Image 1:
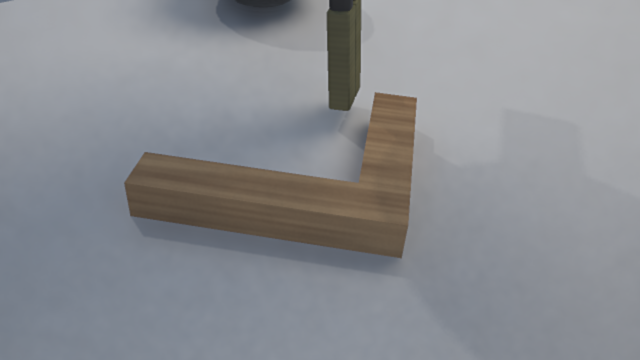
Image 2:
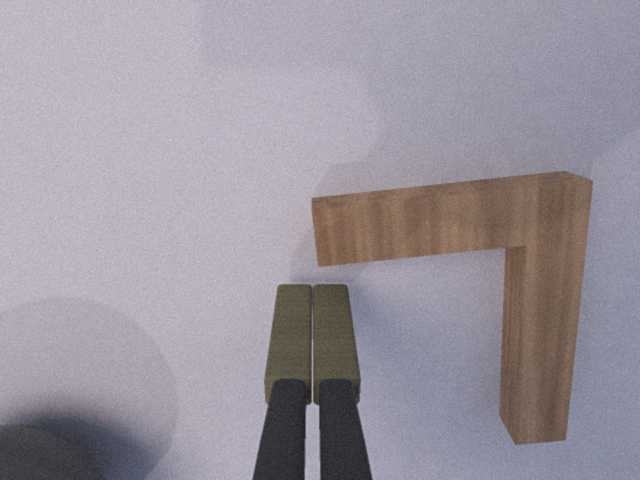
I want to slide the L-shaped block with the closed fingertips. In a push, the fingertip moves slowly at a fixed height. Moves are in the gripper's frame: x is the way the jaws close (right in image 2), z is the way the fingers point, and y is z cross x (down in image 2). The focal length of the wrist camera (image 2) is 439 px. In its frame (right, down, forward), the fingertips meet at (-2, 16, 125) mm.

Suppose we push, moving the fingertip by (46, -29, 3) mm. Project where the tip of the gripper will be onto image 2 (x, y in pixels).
(486, 197)

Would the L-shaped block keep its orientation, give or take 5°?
No

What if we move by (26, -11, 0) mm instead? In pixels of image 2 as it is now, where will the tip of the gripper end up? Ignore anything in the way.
(407, 260)

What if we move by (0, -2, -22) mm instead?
(312, 336)
